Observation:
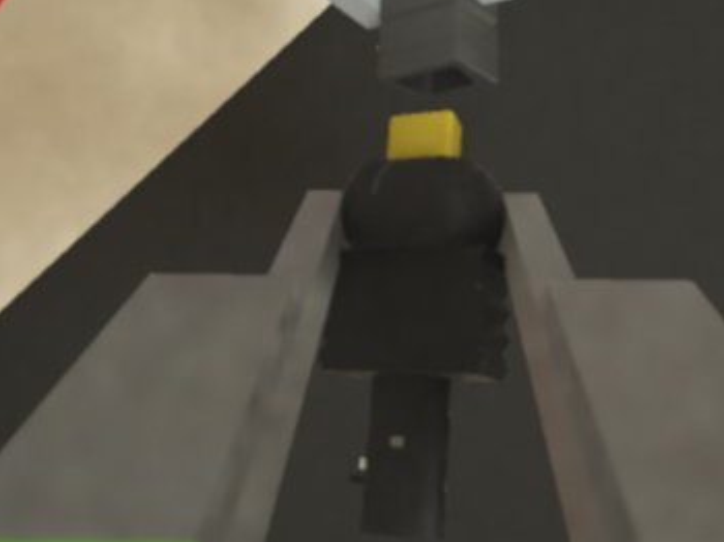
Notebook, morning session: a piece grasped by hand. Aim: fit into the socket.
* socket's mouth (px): x=437, y=81
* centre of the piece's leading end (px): x=429, y=120
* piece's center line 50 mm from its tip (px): x=405, y=473
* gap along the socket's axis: 7 mm
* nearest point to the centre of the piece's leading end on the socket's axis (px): x=436, y=123
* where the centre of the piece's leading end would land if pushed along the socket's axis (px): x=430, y=79
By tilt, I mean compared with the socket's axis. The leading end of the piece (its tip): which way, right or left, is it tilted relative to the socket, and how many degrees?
Right, 2°
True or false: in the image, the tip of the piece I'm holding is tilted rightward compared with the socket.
True
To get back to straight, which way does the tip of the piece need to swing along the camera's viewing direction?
Toward the camera
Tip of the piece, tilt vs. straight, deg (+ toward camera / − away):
-2°
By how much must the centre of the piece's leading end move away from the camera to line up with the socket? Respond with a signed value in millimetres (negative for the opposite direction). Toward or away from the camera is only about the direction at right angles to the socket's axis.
1
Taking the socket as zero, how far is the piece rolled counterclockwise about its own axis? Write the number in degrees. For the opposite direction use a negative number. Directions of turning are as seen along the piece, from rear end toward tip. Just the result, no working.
-10
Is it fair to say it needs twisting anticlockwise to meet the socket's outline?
Yes
